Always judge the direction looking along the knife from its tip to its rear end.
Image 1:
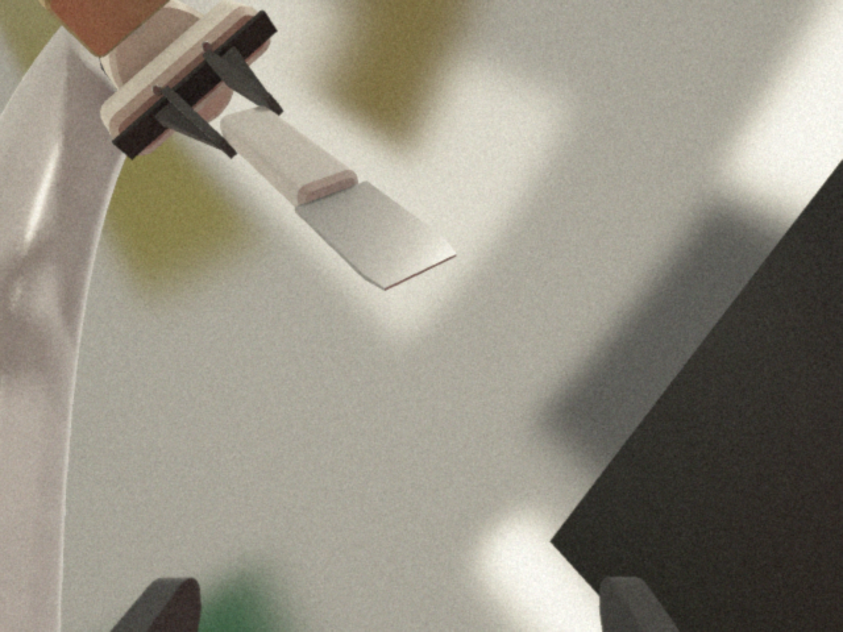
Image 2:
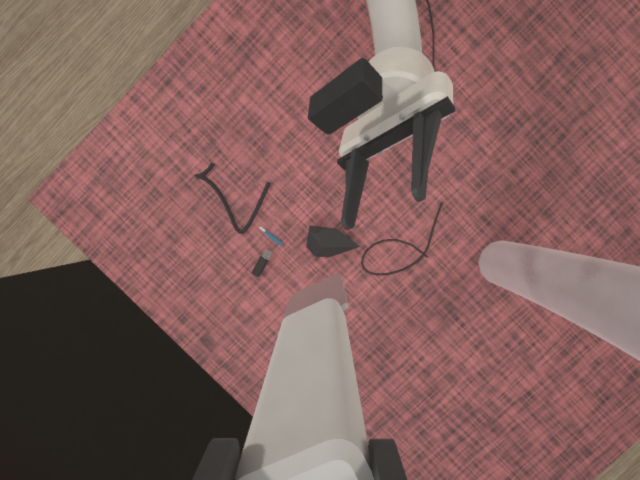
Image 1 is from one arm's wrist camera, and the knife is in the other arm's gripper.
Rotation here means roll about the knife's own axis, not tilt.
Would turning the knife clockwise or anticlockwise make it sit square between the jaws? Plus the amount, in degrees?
25.2° anticlockwise

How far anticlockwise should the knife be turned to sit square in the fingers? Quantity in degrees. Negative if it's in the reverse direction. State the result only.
25.2
